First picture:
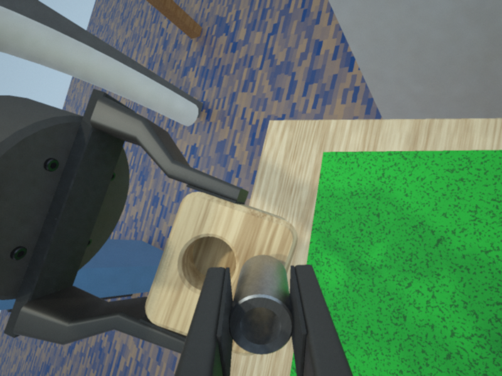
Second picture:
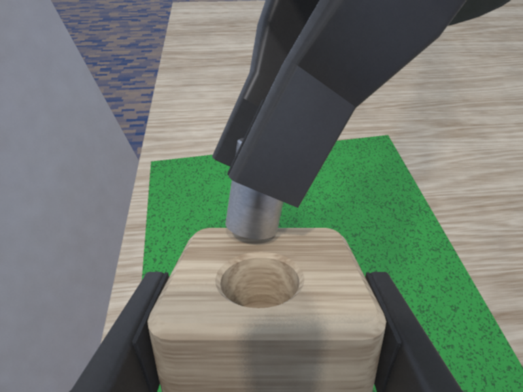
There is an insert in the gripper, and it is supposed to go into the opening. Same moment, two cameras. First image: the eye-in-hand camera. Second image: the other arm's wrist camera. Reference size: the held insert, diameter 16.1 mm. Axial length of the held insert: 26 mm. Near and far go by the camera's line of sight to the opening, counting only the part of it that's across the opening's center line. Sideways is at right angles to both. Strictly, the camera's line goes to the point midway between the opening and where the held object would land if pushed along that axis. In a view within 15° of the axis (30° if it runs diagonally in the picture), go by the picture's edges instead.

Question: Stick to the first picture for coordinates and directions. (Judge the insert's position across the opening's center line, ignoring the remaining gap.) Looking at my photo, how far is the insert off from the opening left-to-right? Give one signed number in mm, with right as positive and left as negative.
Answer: +19.4 mm
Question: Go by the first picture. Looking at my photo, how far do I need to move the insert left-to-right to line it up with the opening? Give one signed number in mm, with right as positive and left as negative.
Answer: -19.4 mm
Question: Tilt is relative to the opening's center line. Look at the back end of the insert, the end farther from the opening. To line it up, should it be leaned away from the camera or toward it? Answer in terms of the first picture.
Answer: Toward it
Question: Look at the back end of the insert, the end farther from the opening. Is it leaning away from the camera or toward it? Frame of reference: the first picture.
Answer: Away
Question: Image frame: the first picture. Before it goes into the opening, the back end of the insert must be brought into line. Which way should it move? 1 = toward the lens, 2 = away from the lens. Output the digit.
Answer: 1
